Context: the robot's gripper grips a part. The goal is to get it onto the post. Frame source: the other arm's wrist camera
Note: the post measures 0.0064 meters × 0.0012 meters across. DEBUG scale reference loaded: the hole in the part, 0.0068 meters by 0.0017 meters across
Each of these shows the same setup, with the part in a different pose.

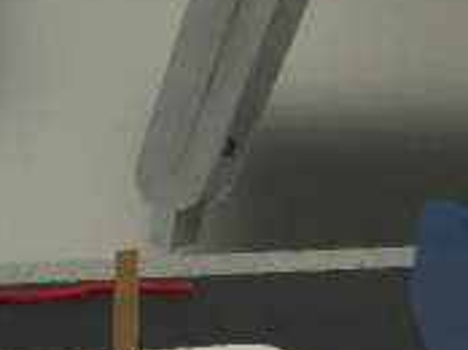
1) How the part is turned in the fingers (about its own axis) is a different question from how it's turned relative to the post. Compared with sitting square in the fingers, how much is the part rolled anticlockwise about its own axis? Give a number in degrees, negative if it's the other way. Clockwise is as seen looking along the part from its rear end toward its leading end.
-20.6
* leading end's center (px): (173, 242)
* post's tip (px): (127, 250)
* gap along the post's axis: 1 mm

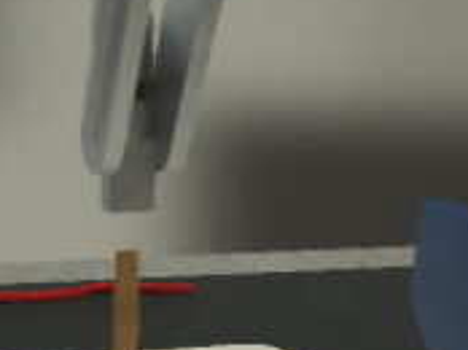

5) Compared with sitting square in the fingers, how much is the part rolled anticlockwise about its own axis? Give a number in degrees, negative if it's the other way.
0.0
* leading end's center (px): (127, 210)
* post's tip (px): (127, 250)
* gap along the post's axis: 10 mm

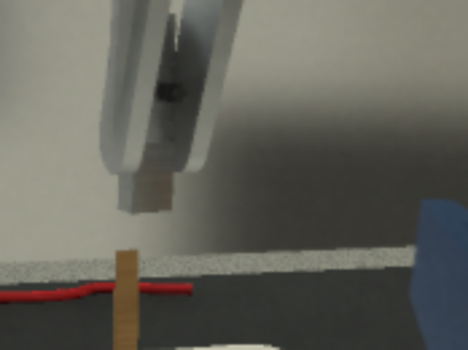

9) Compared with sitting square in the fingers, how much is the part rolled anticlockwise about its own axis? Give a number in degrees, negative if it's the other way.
10.4
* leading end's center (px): (144, 211)
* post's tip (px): (127, 250)
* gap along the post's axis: 10 mm

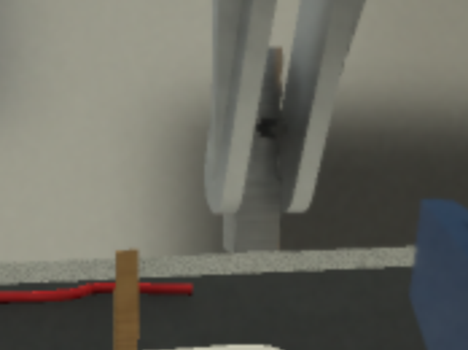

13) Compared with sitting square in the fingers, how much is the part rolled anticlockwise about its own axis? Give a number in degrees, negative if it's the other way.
7.8
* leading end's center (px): (250, 250)
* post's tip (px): (127, 250)
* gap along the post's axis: 3 mm

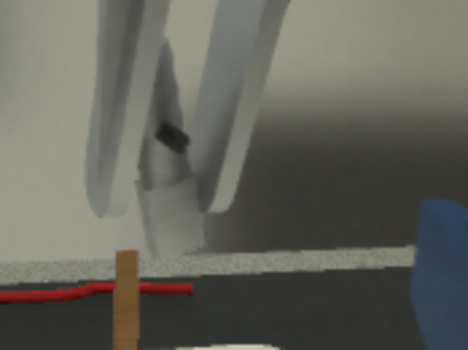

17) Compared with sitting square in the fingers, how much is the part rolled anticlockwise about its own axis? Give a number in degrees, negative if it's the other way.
1.8
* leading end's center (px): (177, 248)
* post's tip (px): (127, 250)
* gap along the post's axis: 6 mm

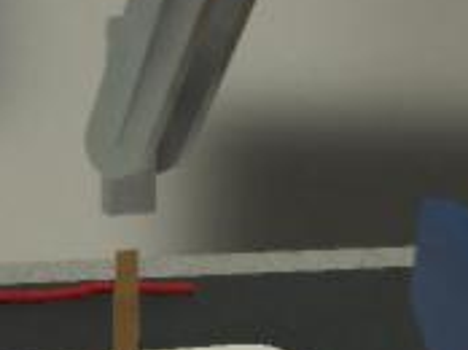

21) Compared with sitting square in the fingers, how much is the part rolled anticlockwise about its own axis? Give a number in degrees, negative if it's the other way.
-31.9
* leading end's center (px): (128, 213)
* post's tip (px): (127, 250)
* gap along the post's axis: 9 mm

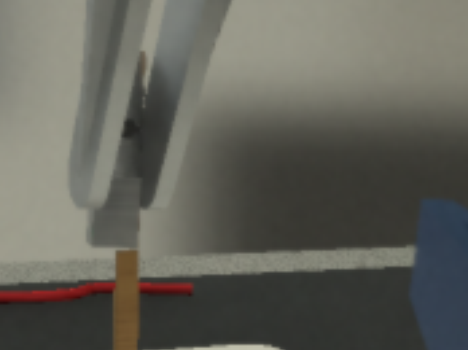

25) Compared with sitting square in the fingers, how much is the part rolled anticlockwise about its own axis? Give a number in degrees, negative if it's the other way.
-8.3
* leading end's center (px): (111, 245)
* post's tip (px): (127, 250)
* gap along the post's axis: 1 mm

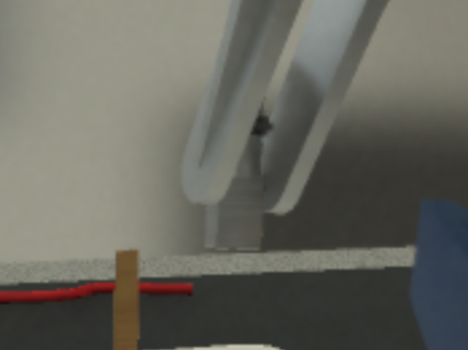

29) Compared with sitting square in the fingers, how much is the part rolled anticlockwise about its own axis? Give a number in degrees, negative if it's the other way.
0.0
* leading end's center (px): (232, 247)
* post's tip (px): (127, 250)
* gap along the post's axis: 3 mm
